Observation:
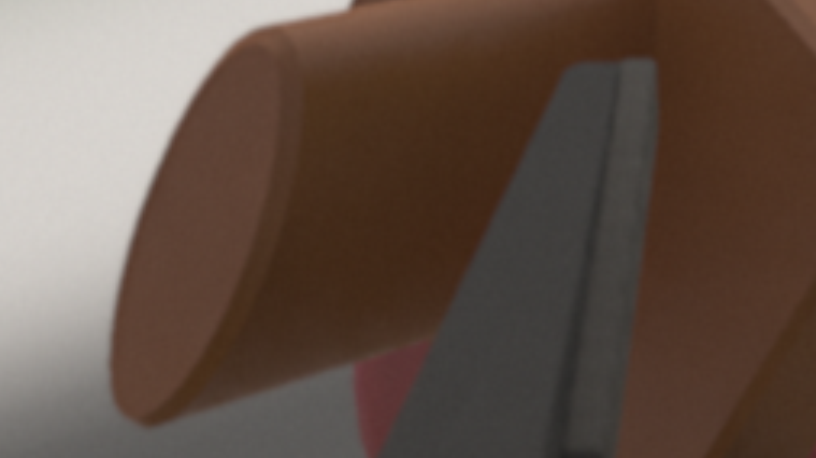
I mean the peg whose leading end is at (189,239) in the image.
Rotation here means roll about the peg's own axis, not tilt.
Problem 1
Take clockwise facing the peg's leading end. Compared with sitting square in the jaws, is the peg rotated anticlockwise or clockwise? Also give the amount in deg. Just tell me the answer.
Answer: anticlockwise, 17 degrees
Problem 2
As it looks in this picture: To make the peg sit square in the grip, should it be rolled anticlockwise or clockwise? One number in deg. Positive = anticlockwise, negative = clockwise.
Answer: -17
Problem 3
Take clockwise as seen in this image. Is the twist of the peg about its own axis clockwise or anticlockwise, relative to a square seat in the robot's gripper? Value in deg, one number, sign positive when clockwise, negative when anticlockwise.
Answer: -17
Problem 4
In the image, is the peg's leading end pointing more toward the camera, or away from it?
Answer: toward
